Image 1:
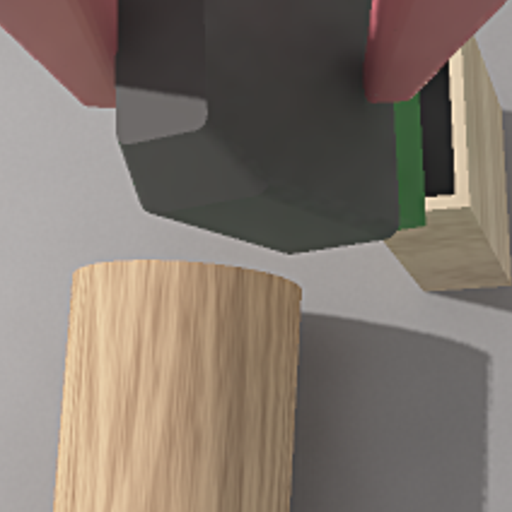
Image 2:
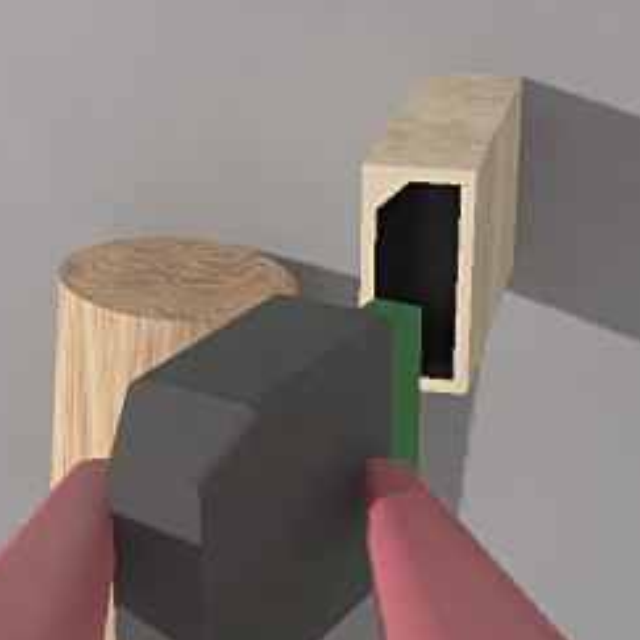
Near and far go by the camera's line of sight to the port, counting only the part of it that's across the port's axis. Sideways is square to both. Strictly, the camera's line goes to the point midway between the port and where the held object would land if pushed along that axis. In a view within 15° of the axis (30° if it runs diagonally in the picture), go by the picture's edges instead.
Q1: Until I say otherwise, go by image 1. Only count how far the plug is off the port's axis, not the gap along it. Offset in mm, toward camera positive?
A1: 6.2 mm

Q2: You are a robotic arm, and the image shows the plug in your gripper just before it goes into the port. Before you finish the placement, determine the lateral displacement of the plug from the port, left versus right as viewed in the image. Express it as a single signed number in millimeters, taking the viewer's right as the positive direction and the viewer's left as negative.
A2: -3.8 mm

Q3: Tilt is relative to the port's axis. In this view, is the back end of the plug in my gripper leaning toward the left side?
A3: Yes

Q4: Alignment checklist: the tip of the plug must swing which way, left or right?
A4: left
